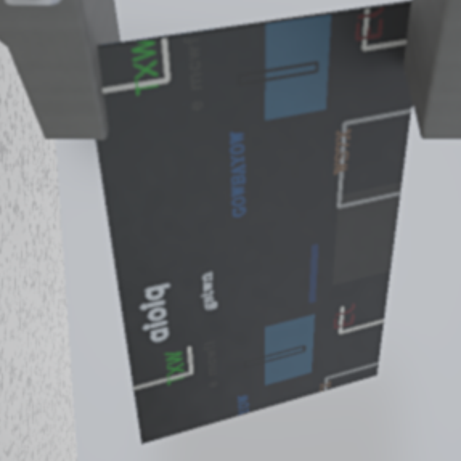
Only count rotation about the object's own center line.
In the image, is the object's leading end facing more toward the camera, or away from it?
away
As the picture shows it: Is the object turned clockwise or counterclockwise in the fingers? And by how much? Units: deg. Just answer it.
counterclockwise, 21°
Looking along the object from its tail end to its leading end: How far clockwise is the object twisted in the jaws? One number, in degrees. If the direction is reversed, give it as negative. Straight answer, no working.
-21
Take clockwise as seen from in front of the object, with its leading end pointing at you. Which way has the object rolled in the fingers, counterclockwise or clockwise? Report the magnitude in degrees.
clockwise, 21°
